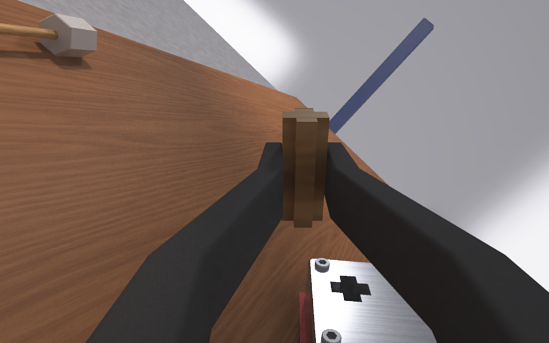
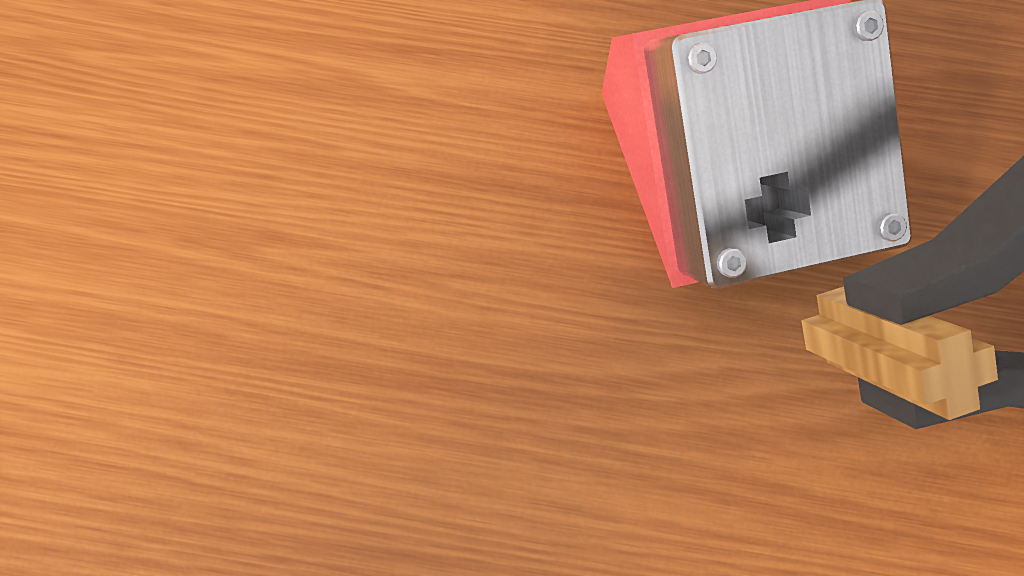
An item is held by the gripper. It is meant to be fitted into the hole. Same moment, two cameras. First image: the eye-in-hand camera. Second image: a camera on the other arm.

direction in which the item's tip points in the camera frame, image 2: [-0.28, -0.19, 0.94]
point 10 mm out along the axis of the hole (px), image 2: [798, 212]
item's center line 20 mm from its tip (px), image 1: [303, 165]

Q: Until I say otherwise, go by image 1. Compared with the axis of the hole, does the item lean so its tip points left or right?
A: right
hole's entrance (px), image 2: [778, 207]

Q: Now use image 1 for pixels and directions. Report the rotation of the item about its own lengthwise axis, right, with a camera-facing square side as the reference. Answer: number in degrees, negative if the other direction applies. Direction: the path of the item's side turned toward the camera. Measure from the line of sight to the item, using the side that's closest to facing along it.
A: 5
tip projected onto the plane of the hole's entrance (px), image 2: [777, 300]
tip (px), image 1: [301, 216]
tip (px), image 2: [835, 324]

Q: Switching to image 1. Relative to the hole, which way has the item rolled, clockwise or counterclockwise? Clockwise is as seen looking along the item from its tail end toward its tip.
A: counterclockwise

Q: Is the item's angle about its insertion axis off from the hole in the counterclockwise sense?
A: Yes.
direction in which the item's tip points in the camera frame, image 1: [0.00, 0.90, 0.44]
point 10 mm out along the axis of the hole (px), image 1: [353, 265]
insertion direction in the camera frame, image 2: [-0.19, -0.16, 0.97]
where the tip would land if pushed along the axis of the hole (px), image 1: [295, 278]
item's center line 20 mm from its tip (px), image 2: [896, 349]
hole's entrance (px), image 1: [350, 288]

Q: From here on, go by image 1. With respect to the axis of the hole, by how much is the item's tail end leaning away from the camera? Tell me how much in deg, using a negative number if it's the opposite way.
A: -5
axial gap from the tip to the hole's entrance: 27.2 mm

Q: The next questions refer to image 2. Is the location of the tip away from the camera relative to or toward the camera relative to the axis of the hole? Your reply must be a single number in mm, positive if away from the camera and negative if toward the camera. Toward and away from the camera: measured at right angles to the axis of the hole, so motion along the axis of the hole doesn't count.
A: 7.1

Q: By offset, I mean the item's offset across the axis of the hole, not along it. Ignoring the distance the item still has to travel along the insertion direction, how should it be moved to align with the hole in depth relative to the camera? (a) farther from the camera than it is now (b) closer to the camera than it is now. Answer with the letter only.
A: b
